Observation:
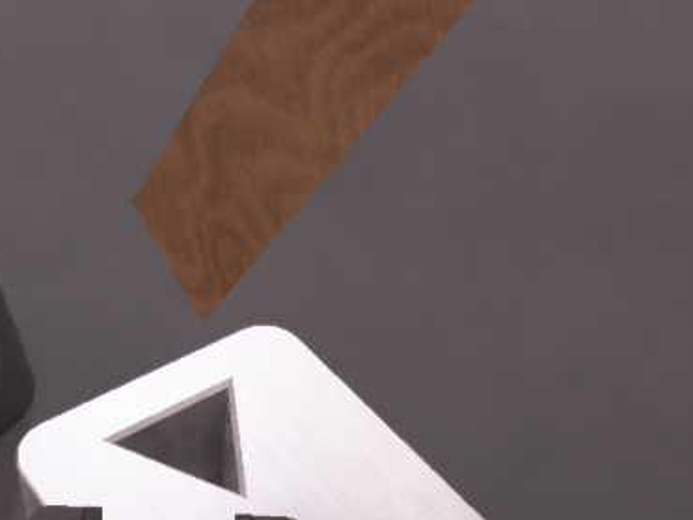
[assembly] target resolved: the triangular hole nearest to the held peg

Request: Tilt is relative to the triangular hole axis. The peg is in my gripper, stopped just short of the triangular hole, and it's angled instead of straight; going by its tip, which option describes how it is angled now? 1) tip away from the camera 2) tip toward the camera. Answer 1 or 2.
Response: 1

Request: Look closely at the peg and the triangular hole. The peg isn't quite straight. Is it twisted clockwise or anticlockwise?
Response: clockwise

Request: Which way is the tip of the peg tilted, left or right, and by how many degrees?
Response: Left, 25 degrees

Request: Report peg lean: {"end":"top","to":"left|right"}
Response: {"end":"top","to":"right"}

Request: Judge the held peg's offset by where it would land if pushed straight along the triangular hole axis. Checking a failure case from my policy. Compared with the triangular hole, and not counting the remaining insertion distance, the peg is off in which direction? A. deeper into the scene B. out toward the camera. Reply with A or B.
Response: A
